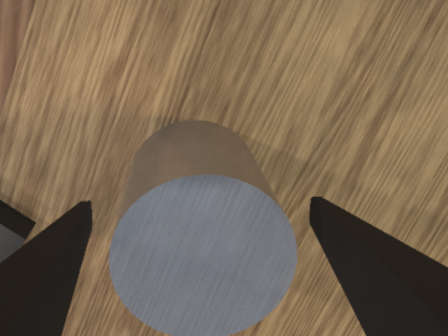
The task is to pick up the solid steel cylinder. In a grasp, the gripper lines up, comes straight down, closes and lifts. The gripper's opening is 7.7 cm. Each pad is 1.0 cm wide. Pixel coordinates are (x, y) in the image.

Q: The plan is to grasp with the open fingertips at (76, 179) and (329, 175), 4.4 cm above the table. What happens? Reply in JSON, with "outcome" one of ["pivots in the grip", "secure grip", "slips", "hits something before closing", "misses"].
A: {"outcome": "slips"}
